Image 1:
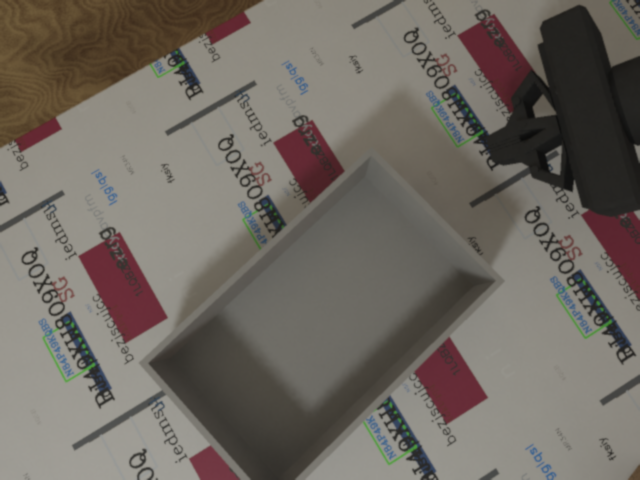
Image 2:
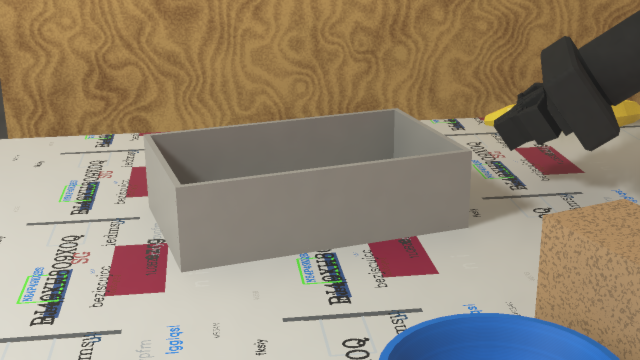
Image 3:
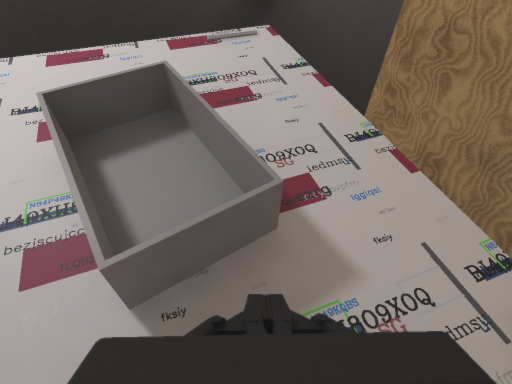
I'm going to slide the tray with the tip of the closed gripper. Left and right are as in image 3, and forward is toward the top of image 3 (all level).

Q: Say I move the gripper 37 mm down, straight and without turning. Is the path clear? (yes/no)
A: no

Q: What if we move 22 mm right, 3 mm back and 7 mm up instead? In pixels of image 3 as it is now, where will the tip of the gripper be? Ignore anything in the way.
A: [310, 315]

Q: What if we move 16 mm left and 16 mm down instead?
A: [234, 324]

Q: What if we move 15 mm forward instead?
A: [264, 285]
